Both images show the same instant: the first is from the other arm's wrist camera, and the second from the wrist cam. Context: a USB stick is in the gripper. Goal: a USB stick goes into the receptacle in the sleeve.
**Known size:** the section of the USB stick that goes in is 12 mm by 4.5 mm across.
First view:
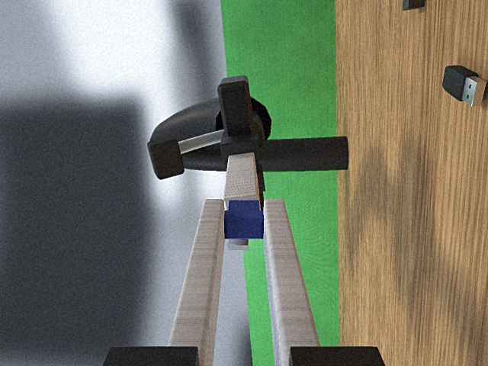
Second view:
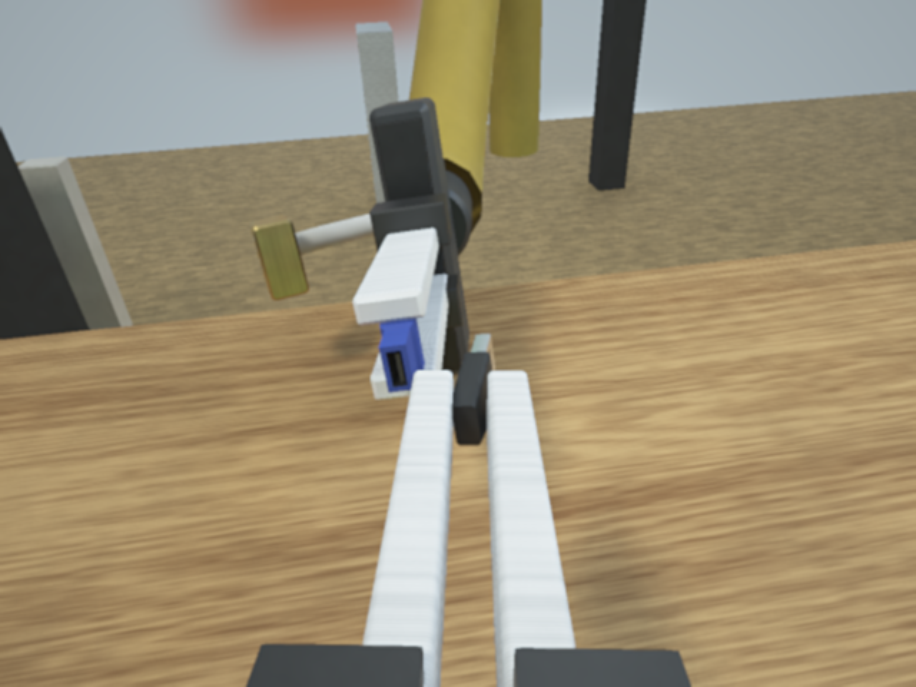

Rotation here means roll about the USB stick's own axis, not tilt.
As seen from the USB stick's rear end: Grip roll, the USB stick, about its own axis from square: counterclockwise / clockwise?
Counterclockwise
